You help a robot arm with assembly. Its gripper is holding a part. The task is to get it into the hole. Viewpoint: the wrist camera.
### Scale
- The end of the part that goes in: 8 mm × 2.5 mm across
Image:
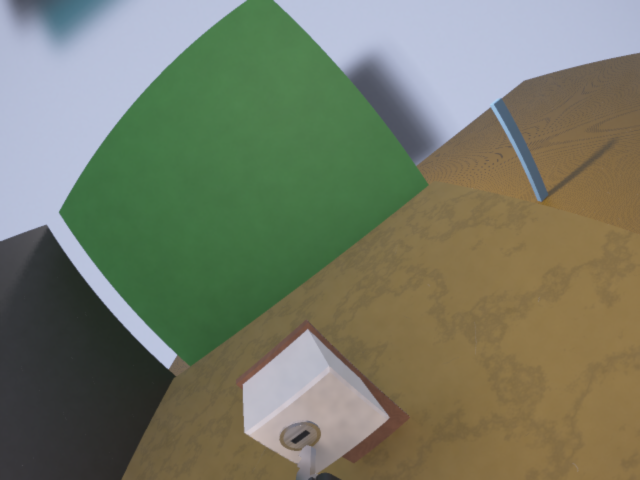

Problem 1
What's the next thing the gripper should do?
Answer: Tilt the part's tail end 13.2° right and 7.6° to the far side, pivoting on its tip. Roll it 5.9° clockwise, as seen from its tail end. Move the part 1.2 mm left and 5.4 mm to the near side. Then slide it straight in.
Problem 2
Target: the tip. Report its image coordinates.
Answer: [307, 448]
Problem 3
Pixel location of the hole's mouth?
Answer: [300, 437]
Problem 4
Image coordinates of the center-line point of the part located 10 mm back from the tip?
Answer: [306, 463]
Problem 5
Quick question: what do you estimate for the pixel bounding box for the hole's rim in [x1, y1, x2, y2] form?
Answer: [290, 429, 310, 444]
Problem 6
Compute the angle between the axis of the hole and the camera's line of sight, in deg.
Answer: 44.9
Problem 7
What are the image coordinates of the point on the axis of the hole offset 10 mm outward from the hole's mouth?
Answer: [305, 453]
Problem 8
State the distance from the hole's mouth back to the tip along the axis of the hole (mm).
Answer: 2.3
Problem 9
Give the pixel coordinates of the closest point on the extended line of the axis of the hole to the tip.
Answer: [301, 440]
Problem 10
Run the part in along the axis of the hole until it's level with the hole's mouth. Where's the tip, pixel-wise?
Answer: [305, 444]
